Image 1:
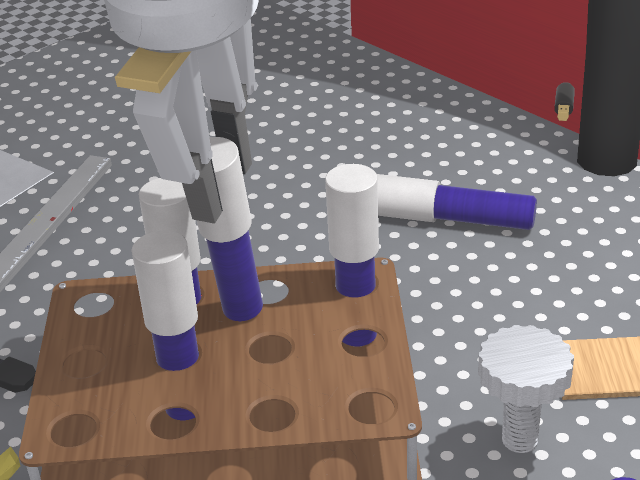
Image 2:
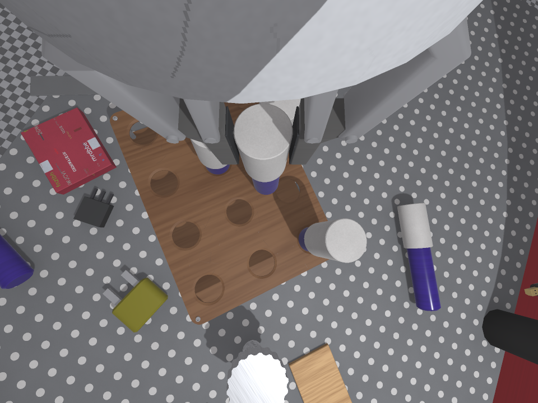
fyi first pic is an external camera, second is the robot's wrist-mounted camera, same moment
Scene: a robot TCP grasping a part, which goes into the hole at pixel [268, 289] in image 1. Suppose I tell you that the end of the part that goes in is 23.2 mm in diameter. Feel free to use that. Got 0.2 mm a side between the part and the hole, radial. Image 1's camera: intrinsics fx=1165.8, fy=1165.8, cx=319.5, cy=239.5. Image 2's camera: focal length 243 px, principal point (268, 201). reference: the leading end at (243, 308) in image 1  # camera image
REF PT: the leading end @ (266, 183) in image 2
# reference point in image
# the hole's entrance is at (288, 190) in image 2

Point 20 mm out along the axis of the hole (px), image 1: (265, 262)
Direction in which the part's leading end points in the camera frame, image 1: [0.10, 0.72, 0.69]
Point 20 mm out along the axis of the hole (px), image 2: (293, 186)
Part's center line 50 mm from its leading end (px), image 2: (265, 168)
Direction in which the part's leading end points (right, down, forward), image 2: [0.00, 0.14, 0.99]
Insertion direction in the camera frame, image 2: [-0.14, 0.14, 0.98]
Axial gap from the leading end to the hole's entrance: 2 mm
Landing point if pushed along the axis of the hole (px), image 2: (265, 183)
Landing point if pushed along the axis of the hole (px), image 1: (243, 310)

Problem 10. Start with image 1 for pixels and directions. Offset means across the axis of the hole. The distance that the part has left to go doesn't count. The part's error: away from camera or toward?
Toward the camera.

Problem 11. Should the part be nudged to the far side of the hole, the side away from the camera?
Yes

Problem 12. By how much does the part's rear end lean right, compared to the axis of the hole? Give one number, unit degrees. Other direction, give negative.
-4

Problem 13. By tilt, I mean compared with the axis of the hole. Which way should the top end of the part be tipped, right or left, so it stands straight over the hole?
It should be tipped right.

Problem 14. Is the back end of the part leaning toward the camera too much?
Yes

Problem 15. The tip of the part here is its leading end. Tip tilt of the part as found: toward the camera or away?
As found, the tip is tilted 7° away from the camera.
